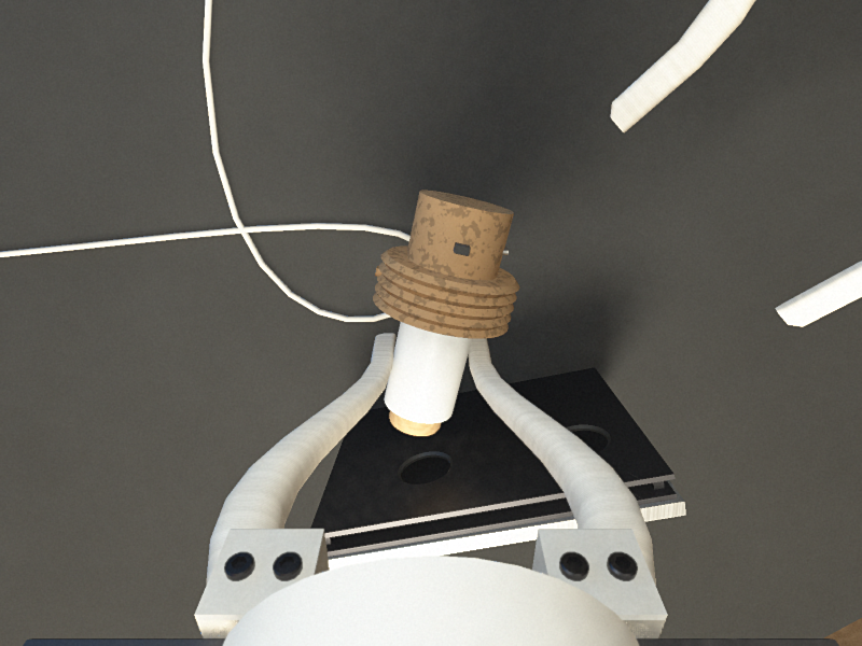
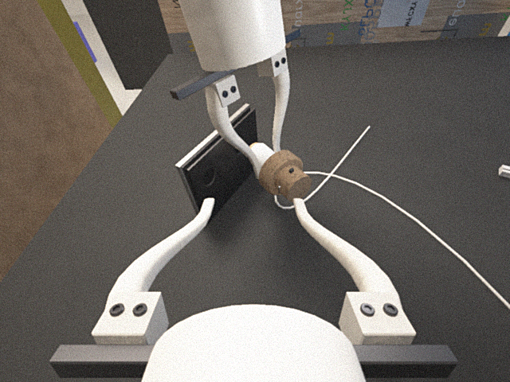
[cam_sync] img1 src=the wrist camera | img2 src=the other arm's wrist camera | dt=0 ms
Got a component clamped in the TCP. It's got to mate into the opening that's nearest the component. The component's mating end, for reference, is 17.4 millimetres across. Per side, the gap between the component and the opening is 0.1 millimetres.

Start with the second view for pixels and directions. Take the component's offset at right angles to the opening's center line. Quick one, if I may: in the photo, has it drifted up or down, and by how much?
Up, 0.9 mm

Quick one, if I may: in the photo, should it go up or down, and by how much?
Down, 0.9 mm

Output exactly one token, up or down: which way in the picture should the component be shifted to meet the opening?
down

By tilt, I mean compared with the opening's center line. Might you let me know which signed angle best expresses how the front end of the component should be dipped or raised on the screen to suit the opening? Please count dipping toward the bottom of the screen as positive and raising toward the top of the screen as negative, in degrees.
+15°

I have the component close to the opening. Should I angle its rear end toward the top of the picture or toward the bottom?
Top

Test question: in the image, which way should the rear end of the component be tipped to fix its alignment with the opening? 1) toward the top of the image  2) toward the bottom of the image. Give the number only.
1

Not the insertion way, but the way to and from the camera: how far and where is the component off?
1.8 mm too close to the camera

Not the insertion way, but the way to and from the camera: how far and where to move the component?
1.8 mm farther from the camera

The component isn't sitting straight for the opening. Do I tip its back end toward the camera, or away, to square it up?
Away

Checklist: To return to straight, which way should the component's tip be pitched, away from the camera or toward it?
The tip should be pitched 20° toward the camera.
